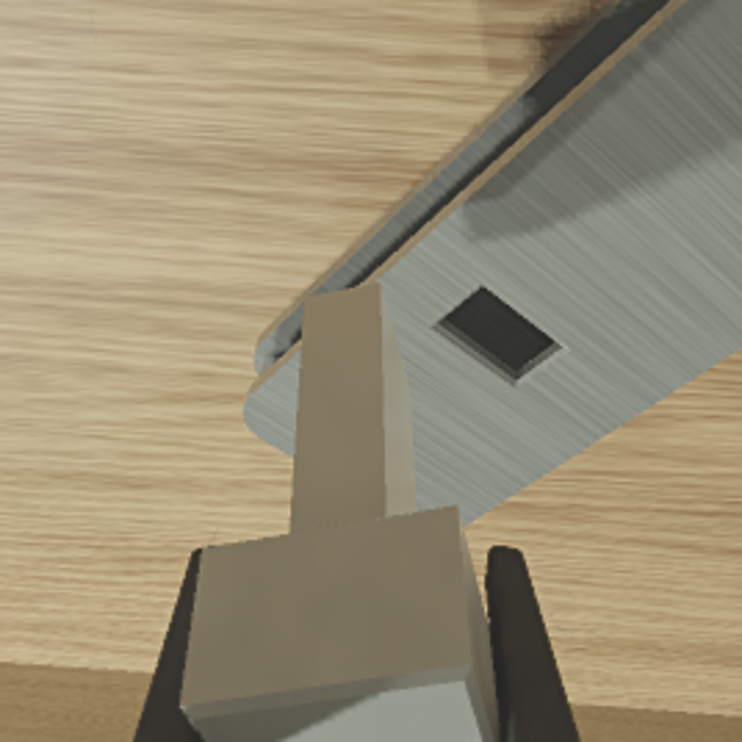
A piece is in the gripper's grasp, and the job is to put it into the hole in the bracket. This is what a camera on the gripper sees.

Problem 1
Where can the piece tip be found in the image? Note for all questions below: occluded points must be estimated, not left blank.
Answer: (359, 343)

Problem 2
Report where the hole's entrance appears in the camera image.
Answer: (500, 338)

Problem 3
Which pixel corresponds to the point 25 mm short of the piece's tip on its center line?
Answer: (358, 456)

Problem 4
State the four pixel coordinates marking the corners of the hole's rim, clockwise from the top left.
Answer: (437, 326), (483, 288), (563, 350), (516, 384)

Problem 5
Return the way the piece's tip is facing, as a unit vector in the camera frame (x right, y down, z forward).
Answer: [0.00, -0.70, 0.71]

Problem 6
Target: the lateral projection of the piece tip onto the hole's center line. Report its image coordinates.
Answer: (504, 445)

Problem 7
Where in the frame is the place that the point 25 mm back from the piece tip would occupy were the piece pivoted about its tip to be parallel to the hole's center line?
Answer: (347, 464)

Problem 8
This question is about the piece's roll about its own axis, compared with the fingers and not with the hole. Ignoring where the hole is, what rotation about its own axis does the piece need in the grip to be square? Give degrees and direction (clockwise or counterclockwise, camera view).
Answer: 14° clockwise

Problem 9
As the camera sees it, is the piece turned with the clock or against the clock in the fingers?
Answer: against

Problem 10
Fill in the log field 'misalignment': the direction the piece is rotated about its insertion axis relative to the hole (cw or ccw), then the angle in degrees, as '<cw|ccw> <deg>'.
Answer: cw 36

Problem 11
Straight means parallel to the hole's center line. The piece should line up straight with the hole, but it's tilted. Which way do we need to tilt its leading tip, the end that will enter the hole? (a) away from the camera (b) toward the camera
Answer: b

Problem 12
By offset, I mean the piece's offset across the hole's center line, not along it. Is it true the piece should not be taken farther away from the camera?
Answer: No

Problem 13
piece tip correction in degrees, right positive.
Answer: 4

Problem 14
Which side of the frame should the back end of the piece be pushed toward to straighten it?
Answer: Left
